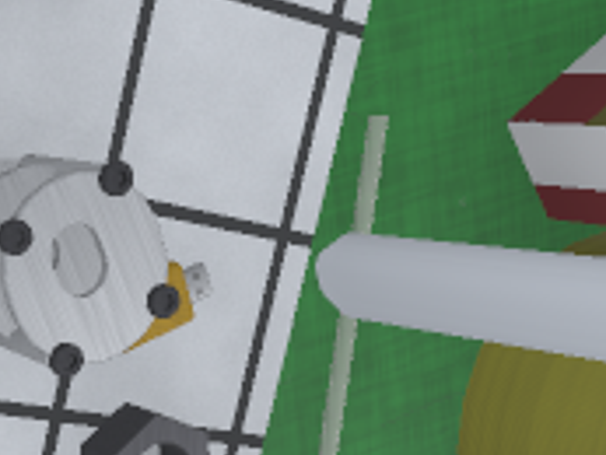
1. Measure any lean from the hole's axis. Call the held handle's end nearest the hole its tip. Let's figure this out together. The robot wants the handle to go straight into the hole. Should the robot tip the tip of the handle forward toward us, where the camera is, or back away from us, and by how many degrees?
Back away from us, 6 degrees.
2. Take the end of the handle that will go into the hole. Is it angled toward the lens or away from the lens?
Toward the lens
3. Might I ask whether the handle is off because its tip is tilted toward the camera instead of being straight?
Yes
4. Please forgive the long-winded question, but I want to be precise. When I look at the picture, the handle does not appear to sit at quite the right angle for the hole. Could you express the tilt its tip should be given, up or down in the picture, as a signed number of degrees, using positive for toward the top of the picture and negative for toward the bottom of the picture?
+3°
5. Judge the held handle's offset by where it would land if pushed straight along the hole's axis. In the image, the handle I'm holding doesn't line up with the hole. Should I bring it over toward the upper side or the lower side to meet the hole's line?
lower
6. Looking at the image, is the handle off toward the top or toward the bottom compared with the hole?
It's off toward the top of the image.
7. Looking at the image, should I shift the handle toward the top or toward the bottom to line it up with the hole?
Shift it toward the bottom of the image.
